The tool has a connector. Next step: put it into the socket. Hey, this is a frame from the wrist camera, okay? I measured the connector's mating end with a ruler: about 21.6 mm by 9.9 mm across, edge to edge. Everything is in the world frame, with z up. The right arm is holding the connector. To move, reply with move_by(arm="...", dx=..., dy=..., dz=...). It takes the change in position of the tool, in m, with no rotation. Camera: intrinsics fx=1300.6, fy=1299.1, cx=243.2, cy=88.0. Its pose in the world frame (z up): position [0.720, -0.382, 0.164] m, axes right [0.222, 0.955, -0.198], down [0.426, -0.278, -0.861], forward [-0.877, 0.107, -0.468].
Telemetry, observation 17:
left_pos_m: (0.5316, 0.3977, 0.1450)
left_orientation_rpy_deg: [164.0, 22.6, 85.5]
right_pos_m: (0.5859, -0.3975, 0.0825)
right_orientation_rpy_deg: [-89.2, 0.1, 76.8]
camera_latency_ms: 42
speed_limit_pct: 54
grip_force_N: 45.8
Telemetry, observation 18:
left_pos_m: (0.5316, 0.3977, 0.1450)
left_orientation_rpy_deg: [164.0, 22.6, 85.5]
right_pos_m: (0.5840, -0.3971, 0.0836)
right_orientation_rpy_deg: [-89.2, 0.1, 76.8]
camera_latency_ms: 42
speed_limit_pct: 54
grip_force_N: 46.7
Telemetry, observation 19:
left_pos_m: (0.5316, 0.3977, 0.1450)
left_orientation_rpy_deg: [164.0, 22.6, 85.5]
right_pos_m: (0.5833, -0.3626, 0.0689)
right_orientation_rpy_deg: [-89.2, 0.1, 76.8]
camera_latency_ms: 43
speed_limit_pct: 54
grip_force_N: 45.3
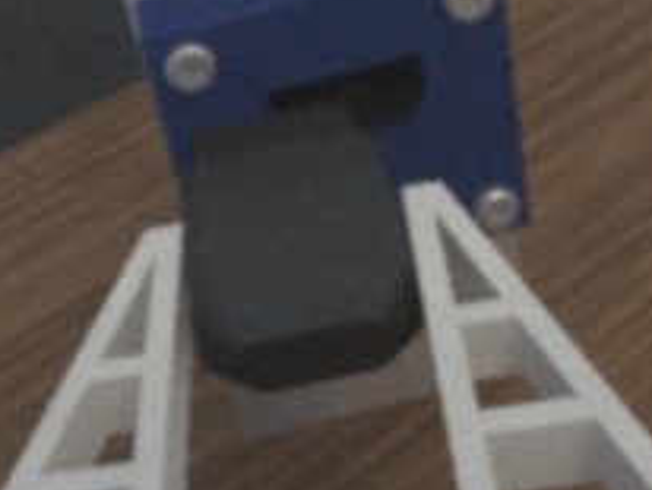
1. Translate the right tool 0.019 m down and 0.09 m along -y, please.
move_by(arm="right", dx=0.0000, dy=-0.0900, dz=-0.0190)
